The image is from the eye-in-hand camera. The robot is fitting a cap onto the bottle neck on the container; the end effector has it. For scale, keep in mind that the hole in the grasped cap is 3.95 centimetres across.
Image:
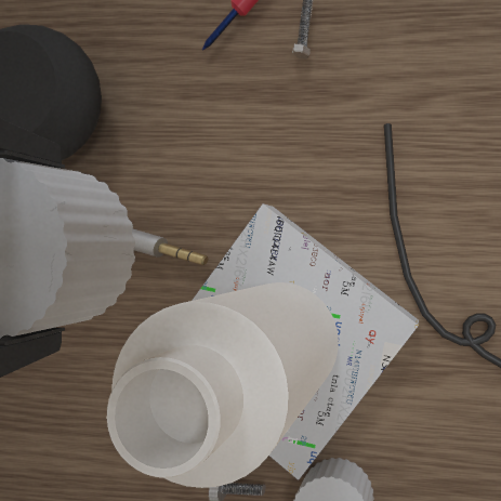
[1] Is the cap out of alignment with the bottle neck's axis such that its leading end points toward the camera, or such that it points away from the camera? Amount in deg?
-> 5.0° toward
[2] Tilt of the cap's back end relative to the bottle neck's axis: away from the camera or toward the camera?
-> away
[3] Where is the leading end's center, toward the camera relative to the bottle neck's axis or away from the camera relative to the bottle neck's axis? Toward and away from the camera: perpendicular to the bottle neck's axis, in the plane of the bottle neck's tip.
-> away
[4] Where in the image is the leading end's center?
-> [70, 247]
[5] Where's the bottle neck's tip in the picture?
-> [161, 418]
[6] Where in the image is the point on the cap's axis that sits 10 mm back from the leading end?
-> [32, 247]
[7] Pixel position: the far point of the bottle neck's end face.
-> [109, 432]
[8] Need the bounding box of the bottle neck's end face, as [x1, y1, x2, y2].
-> [107, 360, 216, 476]
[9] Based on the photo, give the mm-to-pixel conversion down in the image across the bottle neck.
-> 3.2
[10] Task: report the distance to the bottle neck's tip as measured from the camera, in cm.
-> 14.7 cm
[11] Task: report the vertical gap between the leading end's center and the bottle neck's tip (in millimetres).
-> 9.1
